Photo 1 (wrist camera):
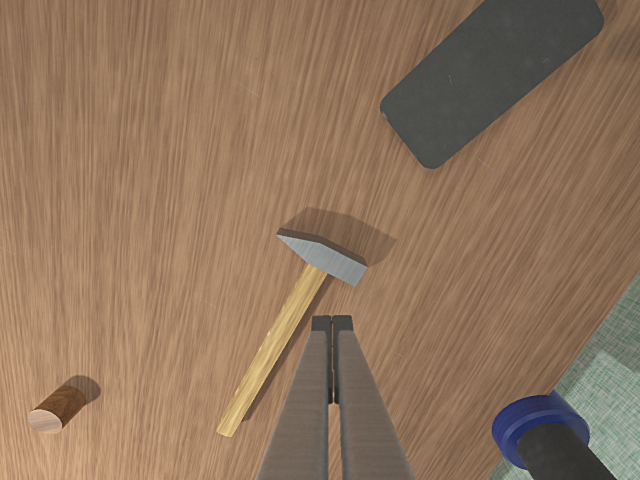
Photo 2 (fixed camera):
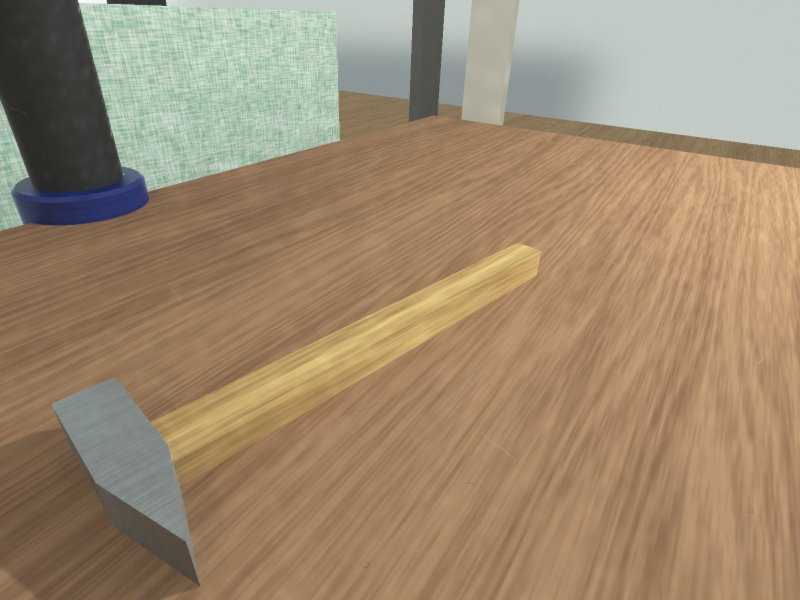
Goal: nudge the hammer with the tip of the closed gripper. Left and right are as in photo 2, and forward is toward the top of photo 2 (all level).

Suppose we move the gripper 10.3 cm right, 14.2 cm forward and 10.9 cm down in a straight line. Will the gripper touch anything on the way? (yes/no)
no
